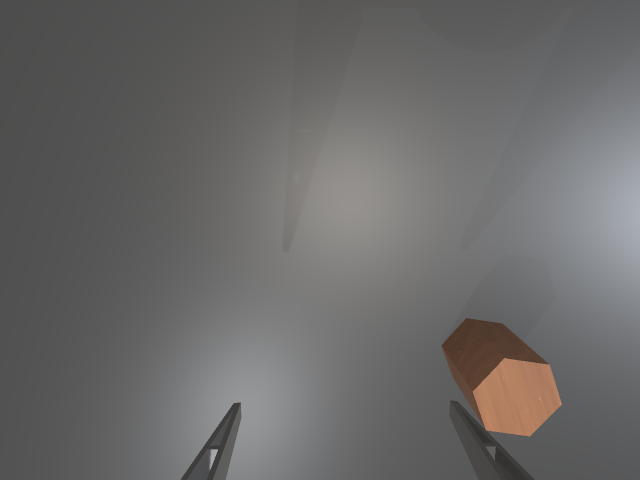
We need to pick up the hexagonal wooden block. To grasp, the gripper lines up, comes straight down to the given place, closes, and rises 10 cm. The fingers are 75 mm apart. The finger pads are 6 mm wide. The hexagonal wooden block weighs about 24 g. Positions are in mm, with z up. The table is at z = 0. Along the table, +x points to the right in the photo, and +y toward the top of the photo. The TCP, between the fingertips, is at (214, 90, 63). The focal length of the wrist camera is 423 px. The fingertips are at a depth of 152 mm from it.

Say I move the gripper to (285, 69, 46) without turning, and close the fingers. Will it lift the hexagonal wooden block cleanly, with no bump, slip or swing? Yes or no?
No

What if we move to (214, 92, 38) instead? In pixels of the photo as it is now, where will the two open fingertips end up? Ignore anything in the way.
(251, 370) and (431, 368)

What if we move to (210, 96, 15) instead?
(250, 339) and (410, 337)

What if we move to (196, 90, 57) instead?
(194, 401) and (396, 399)

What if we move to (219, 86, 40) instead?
(263, 385) and (443, 383)

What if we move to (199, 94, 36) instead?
(217, 365) and (396, 363)

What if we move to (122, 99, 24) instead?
(47, 340) and (217, 339)

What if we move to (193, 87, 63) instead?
(182, 417) and (390, 415)
